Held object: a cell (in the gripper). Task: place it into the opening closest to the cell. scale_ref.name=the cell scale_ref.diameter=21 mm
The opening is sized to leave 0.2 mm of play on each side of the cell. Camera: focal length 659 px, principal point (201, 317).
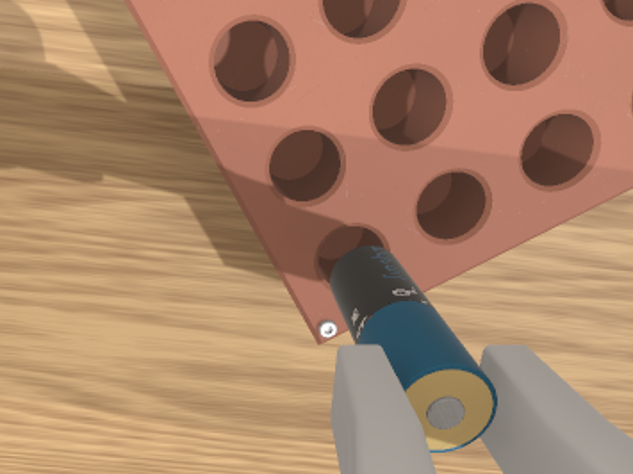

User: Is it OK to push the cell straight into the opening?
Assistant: Yes. It's lined up and straight, so push it straight in.

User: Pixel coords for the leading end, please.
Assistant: (365, 278)

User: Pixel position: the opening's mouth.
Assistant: (352, 259)

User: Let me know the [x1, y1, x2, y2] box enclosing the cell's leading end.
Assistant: [329, 245, 401, 310]

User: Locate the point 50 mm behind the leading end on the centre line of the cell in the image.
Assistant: (415, 361)

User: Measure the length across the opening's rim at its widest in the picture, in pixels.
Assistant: 69 px

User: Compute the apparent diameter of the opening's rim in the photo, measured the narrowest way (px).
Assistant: 61 px

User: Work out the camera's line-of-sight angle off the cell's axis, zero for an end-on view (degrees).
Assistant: 25.9°

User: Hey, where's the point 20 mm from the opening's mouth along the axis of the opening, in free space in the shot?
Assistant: (368, 283)

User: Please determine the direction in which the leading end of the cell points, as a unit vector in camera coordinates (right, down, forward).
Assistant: [0.00, -0.43, 0.90]

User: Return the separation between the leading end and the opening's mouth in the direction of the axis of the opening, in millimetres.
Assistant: 16.7 mm

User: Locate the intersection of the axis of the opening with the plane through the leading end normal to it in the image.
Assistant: (365, 279)

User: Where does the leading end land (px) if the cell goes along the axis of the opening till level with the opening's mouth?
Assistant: (352, 259)

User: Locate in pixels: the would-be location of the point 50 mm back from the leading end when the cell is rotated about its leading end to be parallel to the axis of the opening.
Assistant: (419, 360)
